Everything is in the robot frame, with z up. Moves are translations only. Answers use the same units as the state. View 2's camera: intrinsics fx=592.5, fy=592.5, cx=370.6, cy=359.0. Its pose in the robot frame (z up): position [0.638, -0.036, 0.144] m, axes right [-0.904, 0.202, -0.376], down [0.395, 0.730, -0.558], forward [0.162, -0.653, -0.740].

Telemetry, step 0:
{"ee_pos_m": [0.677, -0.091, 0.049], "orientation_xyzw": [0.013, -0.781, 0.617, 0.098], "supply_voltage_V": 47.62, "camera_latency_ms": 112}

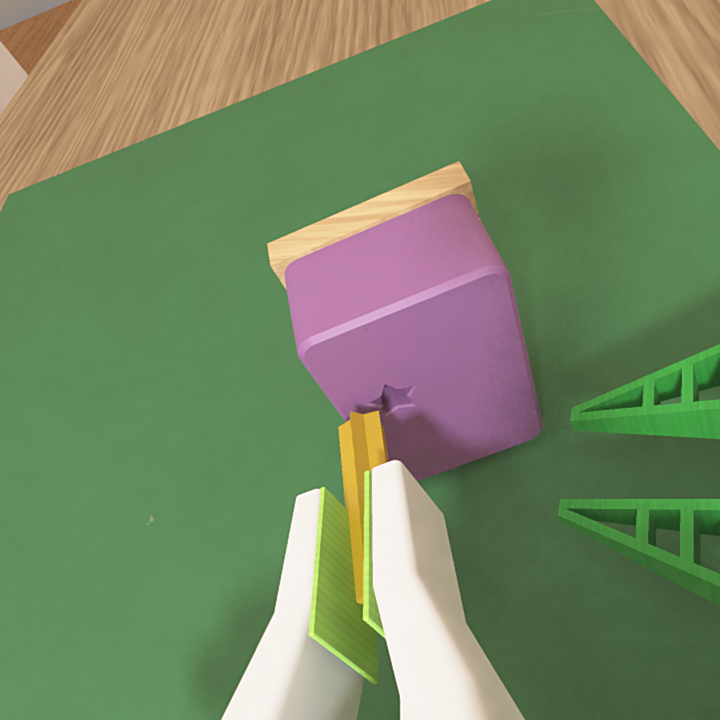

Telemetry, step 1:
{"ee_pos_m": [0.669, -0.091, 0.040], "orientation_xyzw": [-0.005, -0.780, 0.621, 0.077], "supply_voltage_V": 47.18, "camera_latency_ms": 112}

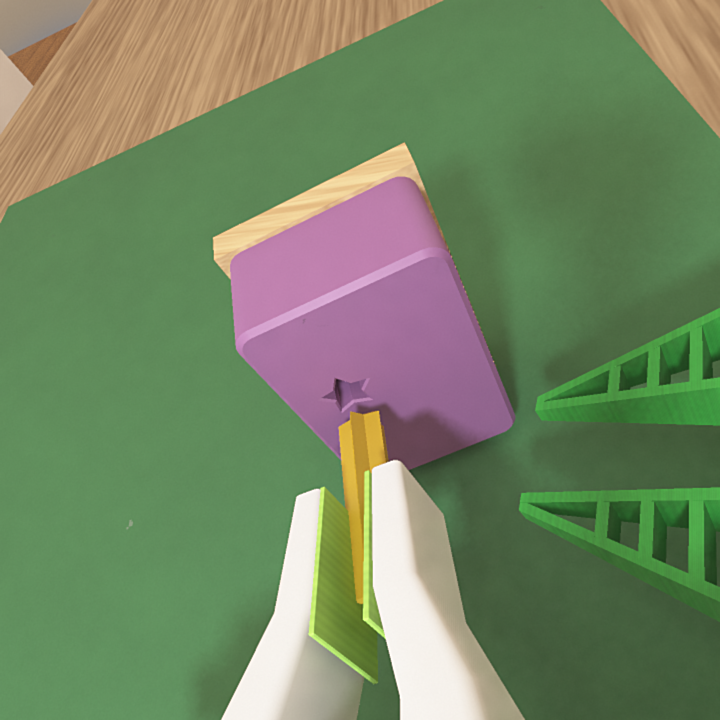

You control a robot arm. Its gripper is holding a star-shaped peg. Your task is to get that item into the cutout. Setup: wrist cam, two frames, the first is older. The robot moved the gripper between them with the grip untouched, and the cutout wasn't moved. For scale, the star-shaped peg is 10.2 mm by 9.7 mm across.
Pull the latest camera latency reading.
112 ms

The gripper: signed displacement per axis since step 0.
[-0.008, 0.000, -0.009]

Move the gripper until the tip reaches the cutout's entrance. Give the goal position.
[0.669, -0.094, 0.046]
